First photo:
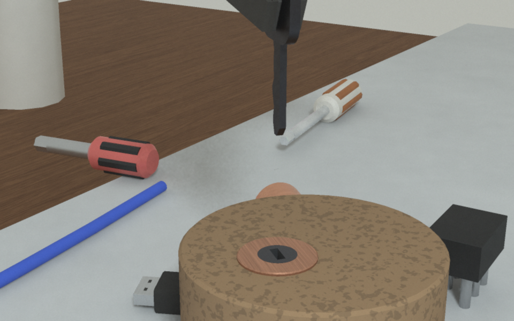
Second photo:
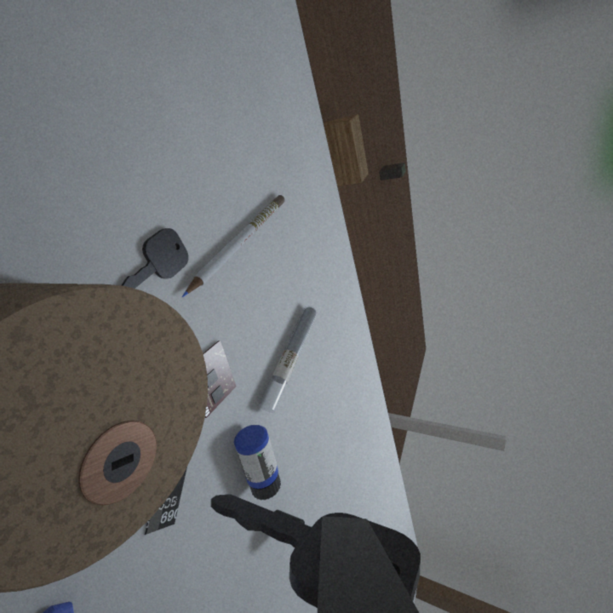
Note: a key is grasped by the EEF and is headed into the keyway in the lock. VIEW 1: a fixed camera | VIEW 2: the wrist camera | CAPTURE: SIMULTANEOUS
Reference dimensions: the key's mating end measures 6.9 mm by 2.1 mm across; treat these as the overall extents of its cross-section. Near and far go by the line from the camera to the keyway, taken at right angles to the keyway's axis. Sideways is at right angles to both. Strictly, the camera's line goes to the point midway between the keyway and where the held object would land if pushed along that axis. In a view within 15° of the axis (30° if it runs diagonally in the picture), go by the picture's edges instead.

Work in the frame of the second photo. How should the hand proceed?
It's lined up and straight, so slide it straight in.

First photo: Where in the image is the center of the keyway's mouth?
[277, 254]

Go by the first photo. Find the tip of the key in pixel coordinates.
[278, 134]

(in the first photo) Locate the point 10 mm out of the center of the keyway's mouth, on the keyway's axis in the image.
[277, 225]

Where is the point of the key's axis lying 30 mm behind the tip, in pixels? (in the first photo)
[279, 37]

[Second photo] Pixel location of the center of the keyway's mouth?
[122, 461]

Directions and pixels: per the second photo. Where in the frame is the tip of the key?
[213, 500]

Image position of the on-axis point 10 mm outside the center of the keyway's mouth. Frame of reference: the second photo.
[142, 470]

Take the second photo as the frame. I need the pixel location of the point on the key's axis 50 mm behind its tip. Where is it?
[396, 579]

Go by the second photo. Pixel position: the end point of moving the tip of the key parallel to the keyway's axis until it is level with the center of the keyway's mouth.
[122, 461]

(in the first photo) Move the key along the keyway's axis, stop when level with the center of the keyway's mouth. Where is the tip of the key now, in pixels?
[277, 254]
